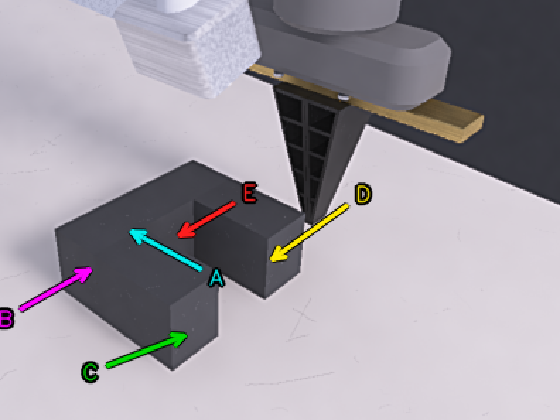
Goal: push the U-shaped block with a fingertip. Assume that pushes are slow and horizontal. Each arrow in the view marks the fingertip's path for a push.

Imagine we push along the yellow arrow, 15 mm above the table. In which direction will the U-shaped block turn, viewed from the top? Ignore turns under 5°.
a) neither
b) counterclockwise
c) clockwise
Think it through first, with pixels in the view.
The push goes from (346, 205) to (272, 258).
In the view, it goes mostly left.
The center of mass is at (177, 248).
The push's line passes below the center of mass.
Pushing left, below the center of mass, turns it clockwise.
Answer: c
